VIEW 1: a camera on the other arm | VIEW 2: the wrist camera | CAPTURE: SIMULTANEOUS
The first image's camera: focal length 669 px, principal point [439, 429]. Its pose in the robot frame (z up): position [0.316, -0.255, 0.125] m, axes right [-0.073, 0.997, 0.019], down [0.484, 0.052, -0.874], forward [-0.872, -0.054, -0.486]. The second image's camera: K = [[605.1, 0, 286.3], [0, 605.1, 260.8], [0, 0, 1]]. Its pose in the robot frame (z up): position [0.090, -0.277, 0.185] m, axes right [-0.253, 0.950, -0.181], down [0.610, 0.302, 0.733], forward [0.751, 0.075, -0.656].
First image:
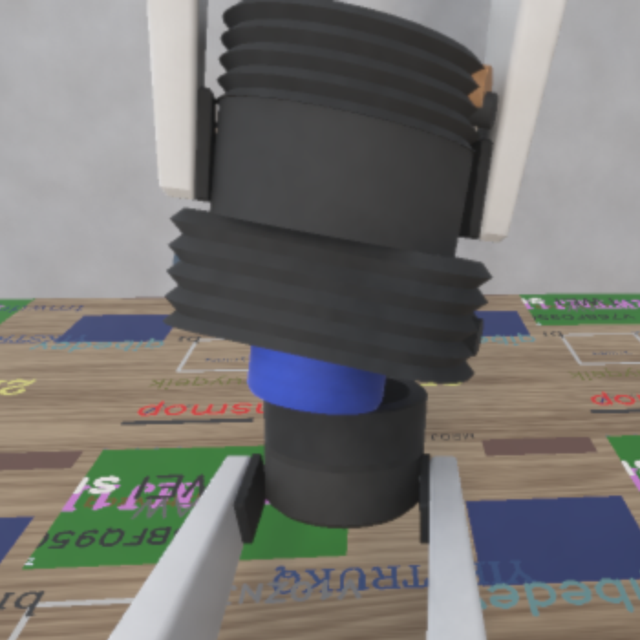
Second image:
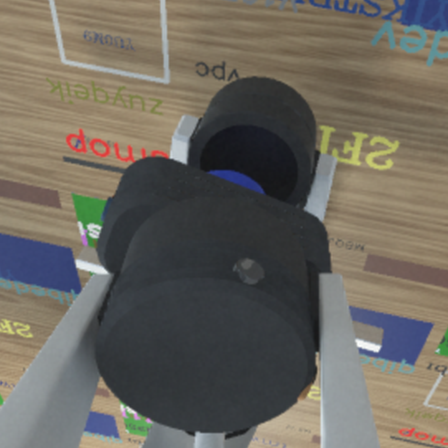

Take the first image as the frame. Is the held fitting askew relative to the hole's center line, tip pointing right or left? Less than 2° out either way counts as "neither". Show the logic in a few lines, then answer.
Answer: Tip at [315, 395]
50 mm back along its center line: [354, 101]
If it were straight, that would be at [317, 93]
The difference has a component of 36.7 px right
At about 6.3 px/mm, that's 36.7 / 6.3 = 5.8 mm
Its back end leans asin(5.8 / 50) = 7° that way, so its tip points left
So: Left
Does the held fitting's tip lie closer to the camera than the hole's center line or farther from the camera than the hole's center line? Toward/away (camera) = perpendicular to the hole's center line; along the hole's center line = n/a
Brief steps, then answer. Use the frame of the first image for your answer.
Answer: The first image: tip at [315, 395], hole at [346, 387]
The second image: tip at [224, 208], hole at [248, 170]
Let g be the gap along the axis, d the offset away from the first image's camera, and s the offset to the right in the first image
s ≈ -6.0 mm
In the first image it looks -1.6 mm out along the axis: 0.96 g + 0.26 d + 0.01 s = -1.6
In the second image it looks 11.5 mm out along the axis: 0.52 g - 0.84 d - 0.18 s = 11.5
Solving: g = 1.5 mm, d = -11.5 mm
So: Closer
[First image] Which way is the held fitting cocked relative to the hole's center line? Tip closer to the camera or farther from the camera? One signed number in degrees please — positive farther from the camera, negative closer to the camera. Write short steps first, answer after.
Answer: If it were straight, the held fitting would be seen about 74° from end-on
It's seen about 76° from end-on
Its back end leans 76 - 74 = 2° farther from the camera, so its tip points closer to the camera
So: -2
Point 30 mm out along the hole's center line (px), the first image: [350, 233]
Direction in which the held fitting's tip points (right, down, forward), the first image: [-0.18, 0.95, 0.26]
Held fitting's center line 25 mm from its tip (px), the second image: [218, 264]
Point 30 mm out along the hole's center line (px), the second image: [228, 238]
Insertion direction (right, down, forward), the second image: [0.10, -0.62, 0.78]
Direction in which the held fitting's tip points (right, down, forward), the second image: [-0.02, -0.60, 0.80]
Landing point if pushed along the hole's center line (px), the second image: [225, 205]
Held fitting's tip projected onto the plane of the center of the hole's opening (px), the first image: [315, 403]
